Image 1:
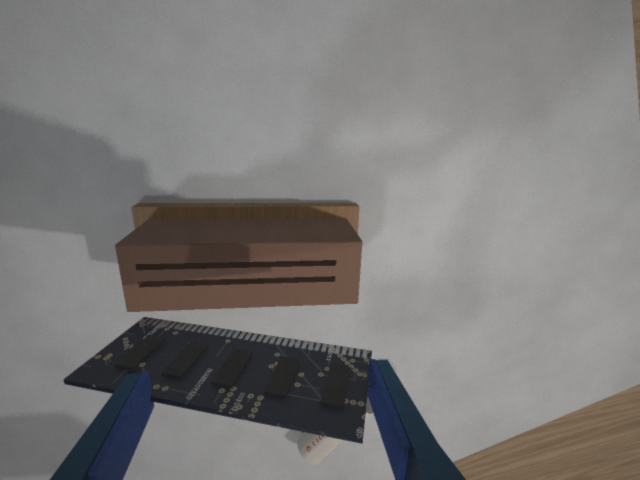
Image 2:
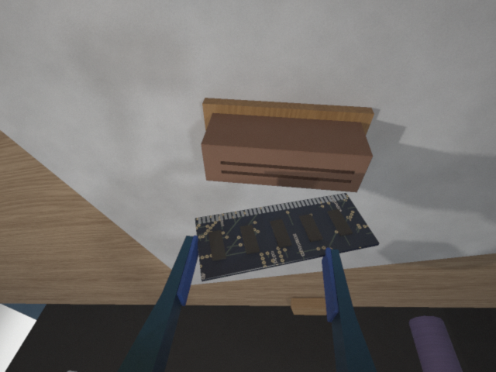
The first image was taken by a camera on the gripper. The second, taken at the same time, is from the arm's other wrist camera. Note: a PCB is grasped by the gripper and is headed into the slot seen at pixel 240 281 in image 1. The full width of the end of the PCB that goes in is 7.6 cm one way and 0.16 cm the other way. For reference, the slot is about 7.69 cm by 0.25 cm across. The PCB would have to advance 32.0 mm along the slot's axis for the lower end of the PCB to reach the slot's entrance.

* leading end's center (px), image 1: (251, 334)
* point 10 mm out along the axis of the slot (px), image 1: (237, 293)
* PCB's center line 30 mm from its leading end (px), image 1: (201, 407)
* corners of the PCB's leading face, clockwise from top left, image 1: (148, 317), (366, 349), (366, 353), (149, 321)
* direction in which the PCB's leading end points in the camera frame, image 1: [0.20, -0.32, 0.93]
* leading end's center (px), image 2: (273, 205)
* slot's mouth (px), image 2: (286, 167)
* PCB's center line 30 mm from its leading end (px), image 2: (294, 260)
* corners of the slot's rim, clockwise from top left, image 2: (221, 161), (353, 170), (352, 174), (221, 164)
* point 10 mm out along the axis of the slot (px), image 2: (286, 179)
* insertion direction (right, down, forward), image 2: [0.10, -0.71, 0.70]
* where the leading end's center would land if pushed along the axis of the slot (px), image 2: (275, 162)
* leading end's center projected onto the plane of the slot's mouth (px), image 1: (256, 287)
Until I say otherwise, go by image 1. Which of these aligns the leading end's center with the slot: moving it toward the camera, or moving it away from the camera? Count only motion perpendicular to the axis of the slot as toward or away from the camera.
toward
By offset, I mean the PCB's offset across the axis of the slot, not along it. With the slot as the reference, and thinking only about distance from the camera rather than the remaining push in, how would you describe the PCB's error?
Further from the camera than the target
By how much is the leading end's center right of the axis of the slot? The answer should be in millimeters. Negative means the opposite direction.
6.9
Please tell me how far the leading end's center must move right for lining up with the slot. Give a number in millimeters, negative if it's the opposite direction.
-6.9
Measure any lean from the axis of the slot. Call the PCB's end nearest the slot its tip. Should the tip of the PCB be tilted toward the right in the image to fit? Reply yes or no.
no
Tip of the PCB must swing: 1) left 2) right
1
